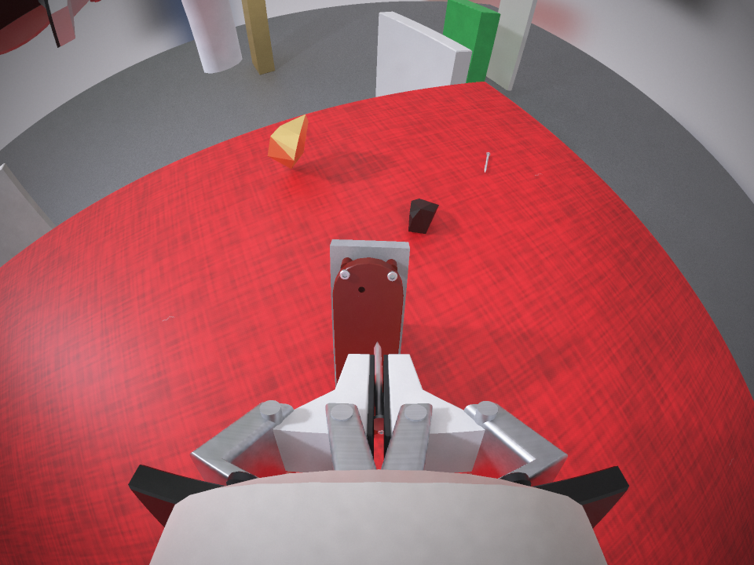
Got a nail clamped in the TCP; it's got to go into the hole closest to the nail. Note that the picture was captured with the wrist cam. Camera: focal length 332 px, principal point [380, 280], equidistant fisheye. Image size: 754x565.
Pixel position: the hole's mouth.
[361, 289]

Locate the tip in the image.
[377, 342]

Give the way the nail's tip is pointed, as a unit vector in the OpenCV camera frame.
[-0.02, -0.42, 0.91]

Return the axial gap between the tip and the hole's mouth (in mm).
37 mm

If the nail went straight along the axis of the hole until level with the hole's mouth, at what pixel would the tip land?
[377, 288]

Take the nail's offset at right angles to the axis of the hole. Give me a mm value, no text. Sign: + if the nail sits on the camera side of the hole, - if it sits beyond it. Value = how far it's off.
1

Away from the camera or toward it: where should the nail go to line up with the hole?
Away from it

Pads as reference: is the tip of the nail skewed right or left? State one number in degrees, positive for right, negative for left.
-1

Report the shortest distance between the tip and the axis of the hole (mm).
7 mm
